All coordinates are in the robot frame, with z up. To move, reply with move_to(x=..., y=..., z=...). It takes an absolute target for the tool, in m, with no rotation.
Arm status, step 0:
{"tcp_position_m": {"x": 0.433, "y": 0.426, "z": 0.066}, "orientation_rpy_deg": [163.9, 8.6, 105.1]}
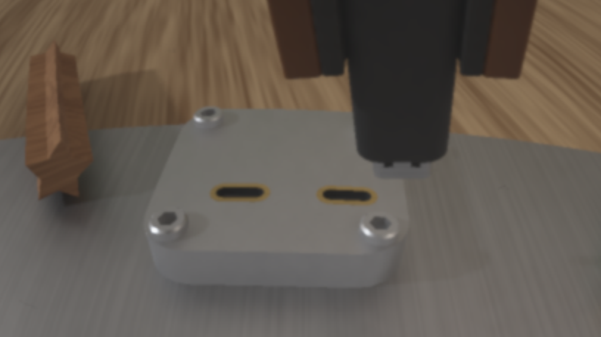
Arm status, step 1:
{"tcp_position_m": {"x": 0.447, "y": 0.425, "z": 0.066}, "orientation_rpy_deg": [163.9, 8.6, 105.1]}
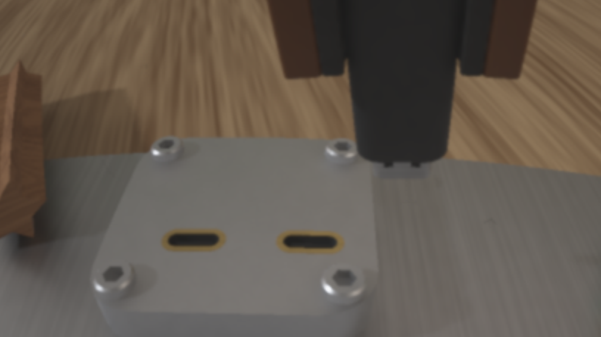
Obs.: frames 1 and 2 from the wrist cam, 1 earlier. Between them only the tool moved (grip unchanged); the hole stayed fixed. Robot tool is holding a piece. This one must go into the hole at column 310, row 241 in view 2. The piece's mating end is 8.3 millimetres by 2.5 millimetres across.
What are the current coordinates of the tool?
{"x": 0.447, "y": 0.425, "z": 0.066}
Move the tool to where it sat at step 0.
move_to(x=0.433, y=0.426, z=0.066)
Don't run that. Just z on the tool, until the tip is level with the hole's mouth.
move_to(x=0.447, y=0.425, z=0.051)
